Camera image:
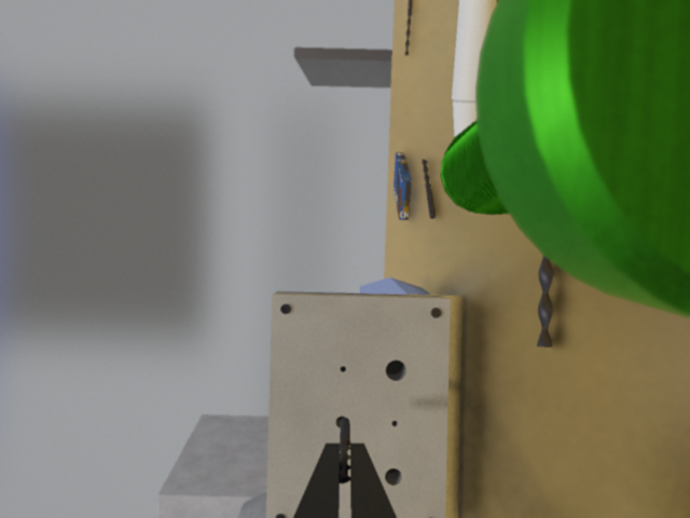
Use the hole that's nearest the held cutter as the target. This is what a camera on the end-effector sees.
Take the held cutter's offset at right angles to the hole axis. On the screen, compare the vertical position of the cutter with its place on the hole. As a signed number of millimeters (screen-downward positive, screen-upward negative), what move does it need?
+7 mm

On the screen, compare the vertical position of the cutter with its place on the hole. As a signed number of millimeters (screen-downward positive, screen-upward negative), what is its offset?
-7 mm

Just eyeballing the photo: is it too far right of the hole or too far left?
It's too far right.

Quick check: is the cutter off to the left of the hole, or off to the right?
It's off to the right.

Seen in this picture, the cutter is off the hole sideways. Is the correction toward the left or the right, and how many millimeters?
Toward the left, 1 mm
